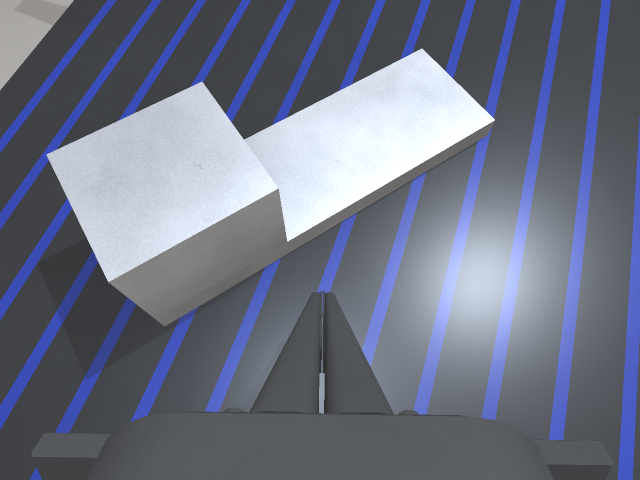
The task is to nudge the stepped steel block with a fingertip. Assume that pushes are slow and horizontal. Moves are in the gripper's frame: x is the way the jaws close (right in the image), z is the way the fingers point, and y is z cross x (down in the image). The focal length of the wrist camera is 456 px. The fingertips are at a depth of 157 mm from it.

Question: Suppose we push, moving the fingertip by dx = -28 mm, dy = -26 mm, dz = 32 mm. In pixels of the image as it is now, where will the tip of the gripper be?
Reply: (251, 196)

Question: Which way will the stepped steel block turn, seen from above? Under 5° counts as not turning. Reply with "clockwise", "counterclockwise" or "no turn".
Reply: no turn

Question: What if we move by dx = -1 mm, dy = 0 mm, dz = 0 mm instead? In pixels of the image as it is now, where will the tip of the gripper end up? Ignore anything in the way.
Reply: (320, 301)

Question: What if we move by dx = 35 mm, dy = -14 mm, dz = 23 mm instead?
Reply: (416, 235)

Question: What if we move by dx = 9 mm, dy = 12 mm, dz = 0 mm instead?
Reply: (347, 330)

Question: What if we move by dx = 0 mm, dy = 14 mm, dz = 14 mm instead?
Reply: (322, 312)

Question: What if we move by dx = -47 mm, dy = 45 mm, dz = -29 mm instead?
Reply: (179, 462)
